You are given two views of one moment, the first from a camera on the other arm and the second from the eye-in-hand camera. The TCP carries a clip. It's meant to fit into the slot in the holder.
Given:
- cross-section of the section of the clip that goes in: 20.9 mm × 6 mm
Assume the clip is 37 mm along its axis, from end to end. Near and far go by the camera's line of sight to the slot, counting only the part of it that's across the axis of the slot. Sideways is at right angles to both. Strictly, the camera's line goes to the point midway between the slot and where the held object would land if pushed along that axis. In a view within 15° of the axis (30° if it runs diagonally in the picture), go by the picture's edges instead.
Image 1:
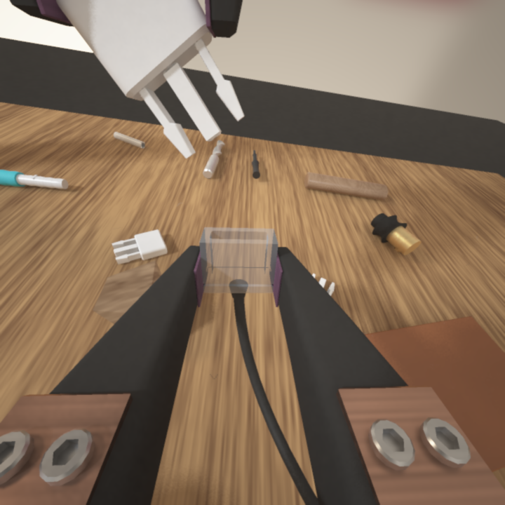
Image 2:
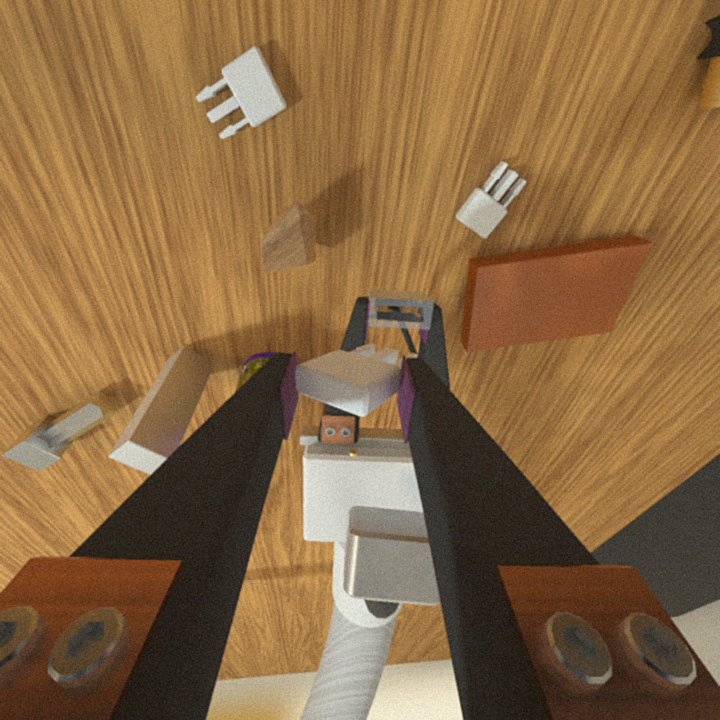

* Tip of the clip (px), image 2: (392,356)
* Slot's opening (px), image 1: (239,235)

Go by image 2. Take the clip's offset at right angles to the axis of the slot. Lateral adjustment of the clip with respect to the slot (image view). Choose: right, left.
Right
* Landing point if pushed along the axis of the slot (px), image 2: (384,329)
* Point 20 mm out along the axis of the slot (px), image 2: (408,326)

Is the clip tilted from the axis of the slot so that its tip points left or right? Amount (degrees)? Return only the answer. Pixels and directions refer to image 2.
29° right

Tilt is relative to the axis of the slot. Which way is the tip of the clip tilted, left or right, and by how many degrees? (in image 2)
Right, 29 degrees
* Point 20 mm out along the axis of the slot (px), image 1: (240,181)
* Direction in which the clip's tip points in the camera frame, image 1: [0.53, 0.73, 0.43]
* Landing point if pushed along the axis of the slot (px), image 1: (219,244)
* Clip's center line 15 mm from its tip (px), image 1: (178,79)
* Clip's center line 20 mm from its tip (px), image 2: (362,372)
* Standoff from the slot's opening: 33.3 mm
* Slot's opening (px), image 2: (401,314)

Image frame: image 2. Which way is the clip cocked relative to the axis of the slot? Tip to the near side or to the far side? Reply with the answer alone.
Far side

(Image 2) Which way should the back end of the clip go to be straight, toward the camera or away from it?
Away from the camera, by 19°.
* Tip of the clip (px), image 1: (215,137)

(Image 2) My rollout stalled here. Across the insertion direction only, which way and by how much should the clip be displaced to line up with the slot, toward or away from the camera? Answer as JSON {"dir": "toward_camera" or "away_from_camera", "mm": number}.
{"dir": "toward_camera", "mm": 3.7}

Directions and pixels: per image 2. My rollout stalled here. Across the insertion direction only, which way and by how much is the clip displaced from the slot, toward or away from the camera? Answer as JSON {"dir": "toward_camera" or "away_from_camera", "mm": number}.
{"dir": "away_from_camera", "mm": 3.7}
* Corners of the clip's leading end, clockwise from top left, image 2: (370,343), (417,354), (415,370), (369,358)
